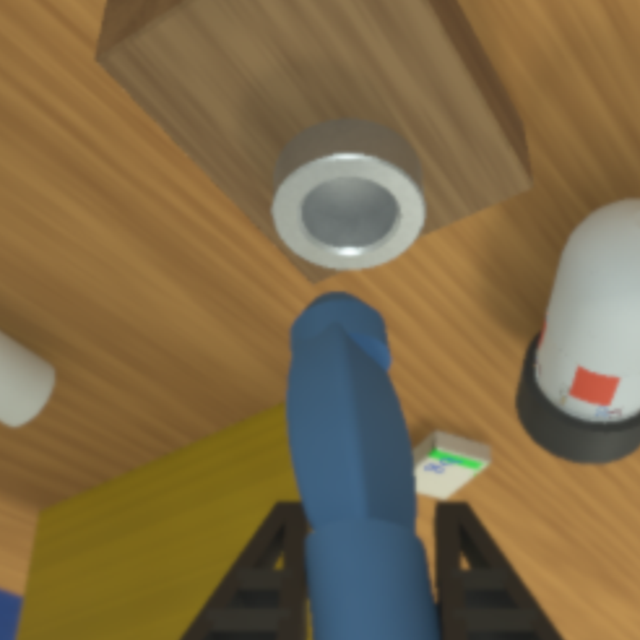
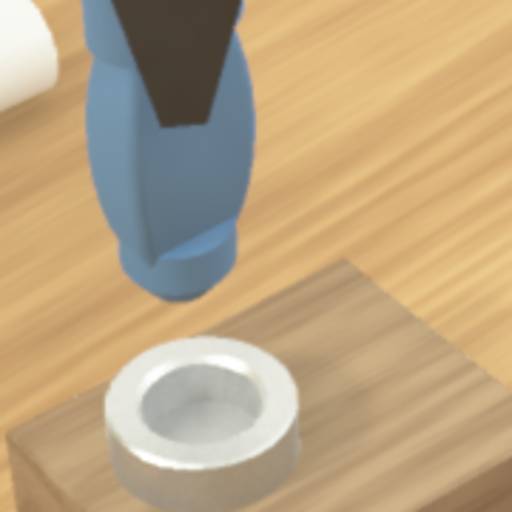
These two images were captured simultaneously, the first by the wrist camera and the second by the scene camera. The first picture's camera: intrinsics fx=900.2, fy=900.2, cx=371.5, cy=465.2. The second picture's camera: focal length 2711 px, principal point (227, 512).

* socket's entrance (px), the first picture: (349, 217)
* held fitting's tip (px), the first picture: (334, 310)
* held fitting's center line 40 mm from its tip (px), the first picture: (367, 559)
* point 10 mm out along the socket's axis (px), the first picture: (350, 266)
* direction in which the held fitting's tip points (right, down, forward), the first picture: [-0.12, -0.85, 0.52]
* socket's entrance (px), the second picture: (200, 399)
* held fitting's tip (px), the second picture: (179, 278)
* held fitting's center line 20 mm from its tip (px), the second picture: (172, 151)
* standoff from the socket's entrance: 17 mm
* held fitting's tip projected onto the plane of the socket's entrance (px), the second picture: (188, 387)
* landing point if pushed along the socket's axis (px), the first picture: (334, 224)
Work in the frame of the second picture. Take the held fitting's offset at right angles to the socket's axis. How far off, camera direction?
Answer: 2 mm too far from the camera.
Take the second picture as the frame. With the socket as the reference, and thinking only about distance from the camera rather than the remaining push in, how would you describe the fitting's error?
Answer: Further from the camera than the target
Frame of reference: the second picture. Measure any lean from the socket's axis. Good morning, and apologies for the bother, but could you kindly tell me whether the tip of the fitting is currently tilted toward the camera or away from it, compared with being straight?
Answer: Away
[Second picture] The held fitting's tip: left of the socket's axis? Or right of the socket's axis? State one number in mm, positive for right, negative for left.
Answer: -1
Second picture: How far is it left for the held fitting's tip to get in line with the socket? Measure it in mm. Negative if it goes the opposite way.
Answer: -1
